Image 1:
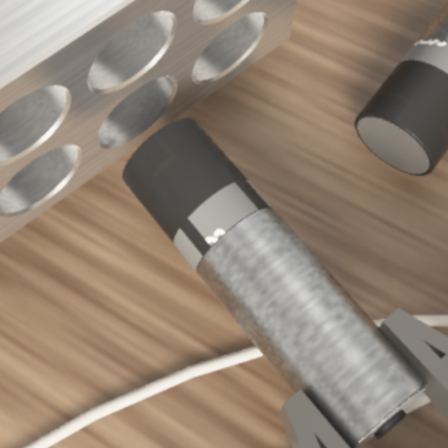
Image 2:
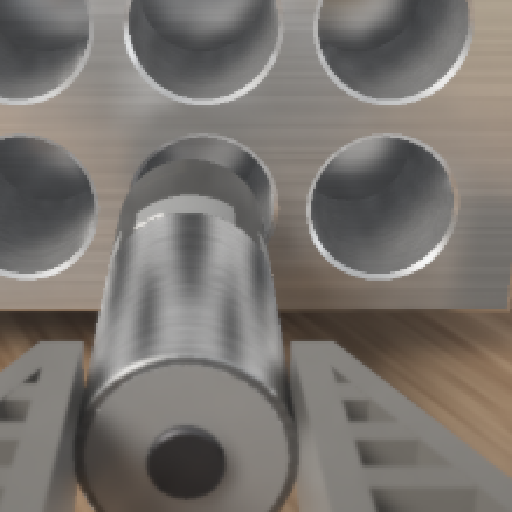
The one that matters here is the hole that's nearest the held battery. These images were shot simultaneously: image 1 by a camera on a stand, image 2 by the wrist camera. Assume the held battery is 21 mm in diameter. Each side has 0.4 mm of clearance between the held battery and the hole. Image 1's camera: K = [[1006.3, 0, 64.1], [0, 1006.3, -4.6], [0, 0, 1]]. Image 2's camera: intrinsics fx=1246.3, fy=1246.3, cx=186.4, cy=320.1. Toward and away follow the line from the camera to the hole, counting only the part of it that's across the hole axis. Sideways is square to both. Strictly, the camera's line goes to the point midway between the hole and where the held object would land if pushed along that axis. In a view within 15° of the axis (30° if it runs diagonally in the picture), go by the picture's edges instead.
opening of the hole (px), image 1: (137, 113)
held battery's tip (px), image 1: (158, 149)
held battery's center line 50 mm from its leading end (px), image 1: (314, 333)
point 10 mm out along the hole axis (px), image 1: (165, 145)
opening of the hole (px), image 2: (202, 208)
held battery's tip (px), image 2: (190, 229)
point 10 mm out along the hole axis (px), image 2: (203, 228)
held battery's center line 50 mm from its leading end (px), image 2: (187, 370)
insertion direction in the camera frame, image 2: [0.00, -0.38, 0.93]
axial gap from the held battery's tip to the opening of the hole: 10.1 mm
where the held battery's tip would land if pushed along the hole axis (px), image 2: (190, 208)
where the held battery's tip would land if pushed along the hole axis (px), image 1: (131, 117)

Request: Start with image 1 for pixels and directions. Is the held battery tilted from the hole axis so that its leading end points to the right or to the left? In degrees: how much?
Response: 0°

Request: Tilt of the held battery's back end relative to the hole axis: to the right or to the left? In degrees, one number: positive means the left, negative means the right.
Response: 0

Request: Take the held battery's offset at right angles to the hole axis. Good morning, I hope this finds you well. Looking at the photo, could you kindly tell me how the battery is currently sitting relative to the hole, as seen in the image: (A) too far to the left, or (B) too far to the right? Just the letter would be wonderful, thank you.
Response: A

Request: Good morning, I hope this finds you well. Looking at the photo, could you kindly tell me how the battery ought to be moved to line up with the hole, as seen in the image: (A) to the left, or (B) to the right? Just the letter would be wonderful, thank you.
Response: B
